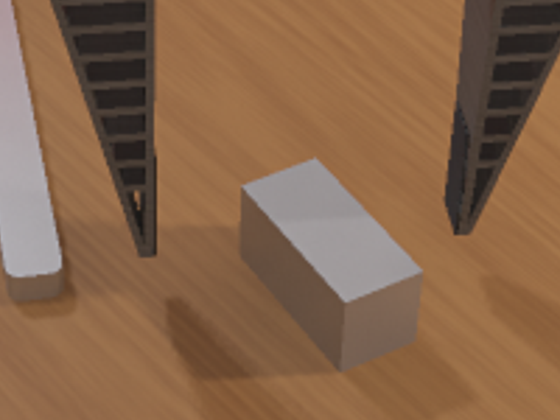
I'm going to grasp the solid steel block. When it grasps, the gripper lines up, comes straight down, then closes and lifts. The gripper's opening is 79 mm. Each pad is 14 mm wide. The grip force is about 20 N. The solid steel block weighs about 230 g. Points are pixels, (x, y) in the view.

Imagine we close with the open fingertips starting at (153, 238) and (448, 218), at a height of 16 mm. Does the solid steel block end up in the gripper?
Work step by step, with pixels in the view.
Way in: clear.
The fingers overlap it by 9 mm from their tips.
Width at the pads: 31 mm
Once gripped, the pads press on it head-on.
Weight: about 230 g
Center of mass: (327, 263), 11 mm horizontally from the middle of where it's gripped
The pads can hold that.
Answer: Yes.
